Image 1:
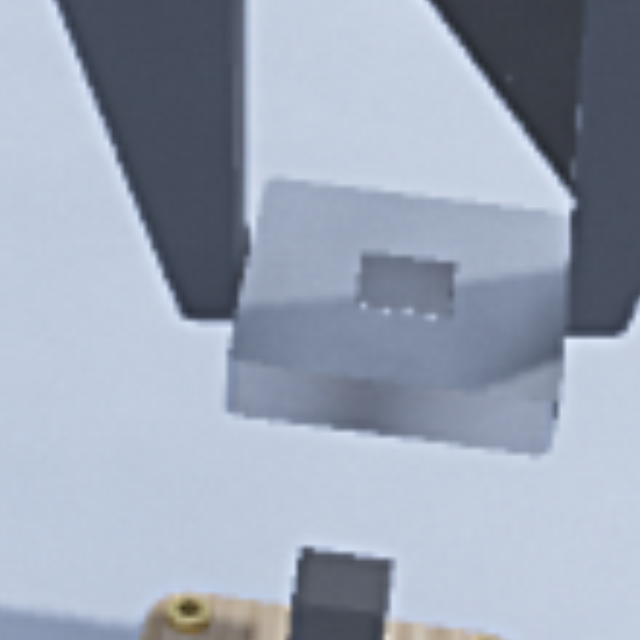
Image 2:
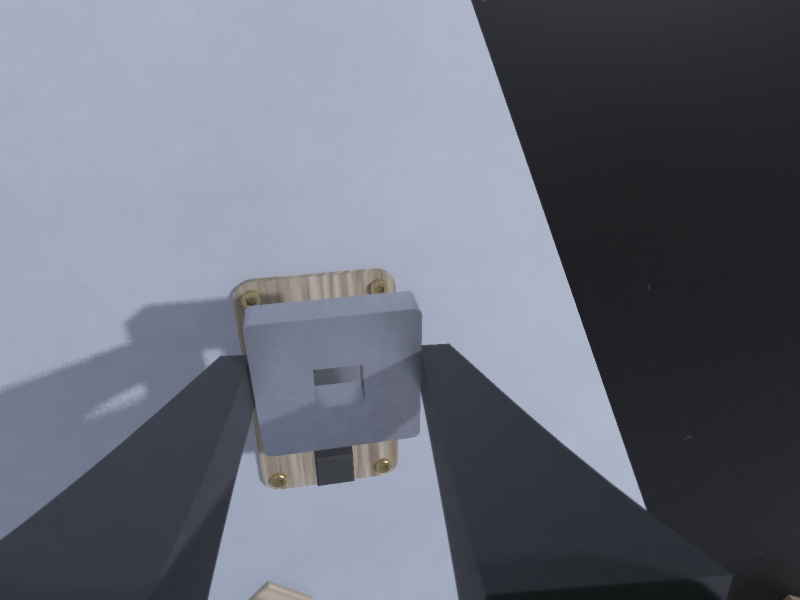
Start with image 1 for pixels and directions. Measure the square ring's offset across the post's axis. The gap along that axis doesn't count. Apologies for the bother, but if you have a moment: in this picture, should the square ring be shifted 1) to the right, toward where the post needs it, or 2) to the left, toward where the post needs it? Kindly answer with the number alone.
2

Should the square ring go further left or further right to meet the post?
left

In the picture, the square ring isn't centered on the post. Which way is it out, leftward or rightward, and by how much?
Rightward, 2 mm

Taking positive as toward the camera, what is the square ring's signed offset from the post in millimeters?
-39 mm

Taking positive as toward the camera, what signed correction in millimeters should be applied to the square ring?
+39 mm

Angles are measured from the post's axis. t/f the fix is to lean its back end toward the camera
false

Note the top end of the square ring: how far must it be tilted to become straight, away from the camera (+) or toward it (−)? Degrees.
1.9°

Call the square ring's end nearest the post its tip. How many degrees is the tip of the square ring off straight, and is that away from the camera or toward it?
1.9°, away from the camera
